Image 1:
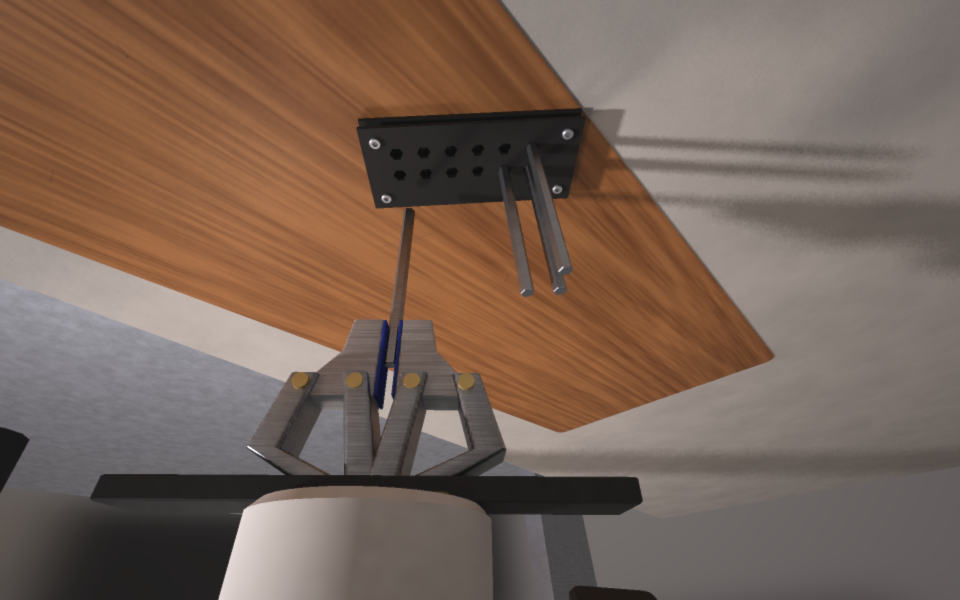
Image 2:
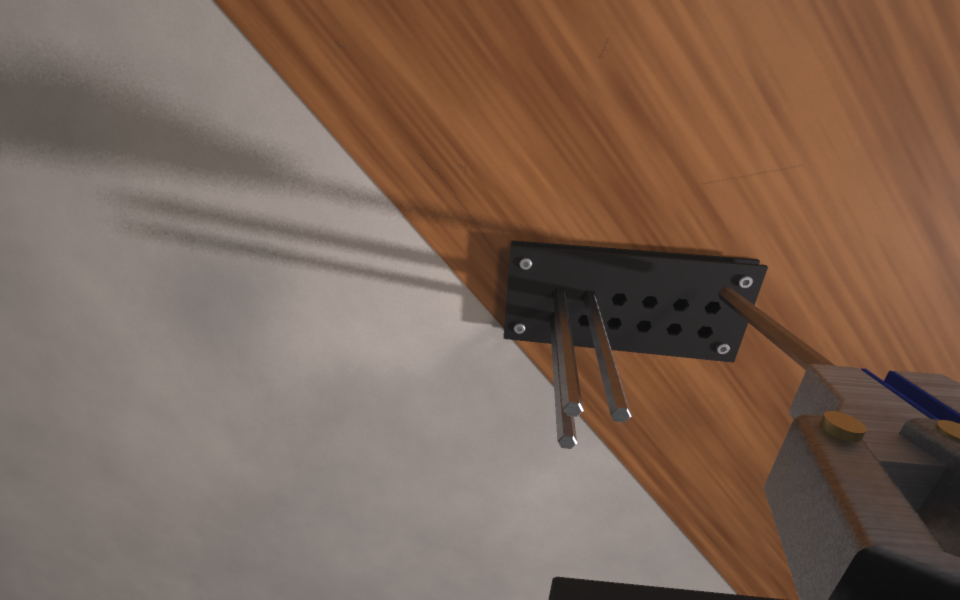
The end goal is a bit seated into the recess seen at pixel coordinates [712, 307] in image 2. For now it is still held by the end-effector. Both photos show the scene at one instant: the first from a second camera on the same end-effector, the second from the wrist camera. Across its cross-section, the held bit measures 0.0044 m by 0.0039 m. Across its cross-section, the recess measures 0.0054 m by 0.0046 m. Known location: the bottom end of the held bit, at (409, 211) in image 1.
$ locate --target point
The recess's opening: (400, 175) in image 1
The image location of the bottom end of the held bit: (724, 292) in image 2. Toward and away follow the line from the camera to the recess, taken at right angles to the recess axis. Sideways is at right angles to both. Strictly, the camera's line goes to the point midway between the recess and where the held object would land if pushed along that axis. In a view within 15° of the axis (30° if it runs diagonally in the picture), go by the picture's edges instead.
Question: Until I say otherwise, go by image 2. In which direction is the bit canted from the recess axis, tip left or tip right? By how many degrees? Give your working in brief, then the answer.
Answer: Tip at (724, 292)
30 mm back along its center line: (786, 341)
If it were straight, that would be at (774, 344)
The difference has a component of 10.7 px right
At about 4.7 px/mm, that's 10.7 / 4.7 = 2.3 mm
Its tail end leans asin(2.3 / 30) = 4° that way, so its tip points left
Answer: 4° left
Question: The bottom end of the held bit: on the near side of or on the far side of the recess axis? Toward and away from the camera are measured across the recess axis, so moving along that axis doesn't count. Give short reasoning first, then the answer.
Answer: Image 2: tip at (724, 292), recess at (712, 307)
Image 1: tip at (409, 211), recess at (400, 175)
Let g be the gap along the axis, d the offset away from image 2's camera, and s the offset to the right in image 2
s ≈ 5.6 mm
In image 2 it looks -1.8 mm out along the axis: 0.54 g + 0.84 d - 0.03 s = -1.8
In image 1 it looks 13.1 mm out along the axis: 0.6 g - 0.42 d + 0.68 s = 13.1
Solving: g = 9.7 mm, d = -8.2 mm
Answer: Near side
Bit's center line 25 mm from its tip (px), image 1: (403, 260)
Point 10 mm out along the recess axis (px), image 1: (399, 192)
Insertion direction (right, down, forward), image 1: [-0.07, -0.79, 0.60]
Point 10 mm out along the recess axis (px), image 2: (724, 322)
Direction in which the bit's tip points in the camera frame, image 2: [0.06, -0.39, 0.92]
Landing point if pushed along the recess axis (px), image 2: (712, 280)
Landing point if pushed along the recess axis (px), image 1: (409, 195)
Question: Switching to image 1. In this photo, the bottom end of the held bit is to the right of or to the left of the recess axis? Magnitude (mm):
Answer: 4.1 mm right
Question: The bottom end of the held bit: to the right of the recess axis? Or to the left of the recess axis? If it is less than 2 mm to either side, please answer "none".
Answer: Right
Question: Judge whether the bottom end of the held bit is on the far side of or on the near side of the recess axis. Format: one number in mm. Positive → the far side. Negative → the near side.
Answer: +9.2
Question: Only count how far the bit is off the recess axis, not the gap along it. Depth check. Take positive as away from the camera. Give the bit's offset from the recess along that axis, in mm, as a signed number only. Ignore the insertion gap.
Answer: +9.2
